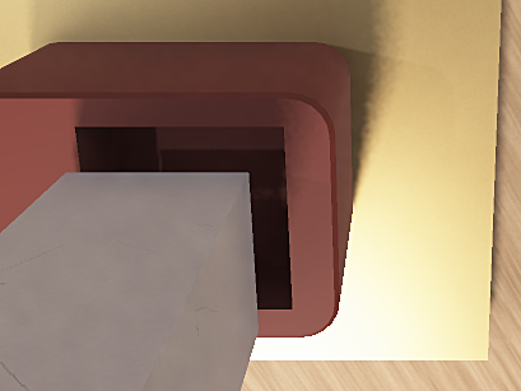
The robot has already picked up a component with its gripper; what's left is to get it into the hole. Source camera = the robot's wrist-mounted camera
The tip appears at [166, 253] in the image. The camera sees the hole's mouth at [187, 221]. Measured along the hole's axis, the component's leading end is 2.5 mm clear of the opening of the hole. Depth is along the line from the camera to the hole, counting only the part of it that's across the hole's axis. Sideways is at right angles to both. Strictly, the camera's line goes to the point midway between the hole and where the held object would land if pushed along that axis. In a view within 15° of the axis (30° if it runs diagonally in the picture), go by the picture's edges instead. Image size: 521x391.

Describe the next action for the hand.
Move the component 7 mm toward the camera. Then slide it straight in.
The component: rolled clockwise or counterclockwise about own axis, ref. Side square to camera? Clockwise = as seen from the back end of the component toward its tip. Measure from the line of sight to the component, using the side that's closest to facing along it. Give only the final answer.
counterclockwise
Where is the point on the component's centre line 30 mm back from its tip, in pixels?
[107, 351]
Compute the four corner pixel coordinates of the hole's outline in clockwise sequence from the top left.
[74, 126], [283, 126], [292, 309], [98, 309]
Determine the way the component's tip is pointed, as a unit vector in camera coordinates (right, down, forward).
[0.00, -0.29, 0.96]
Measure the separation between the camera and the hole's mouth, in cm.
15.1 cm
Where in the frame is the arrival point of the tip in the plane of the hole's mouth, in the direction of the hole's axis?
[170, 246]
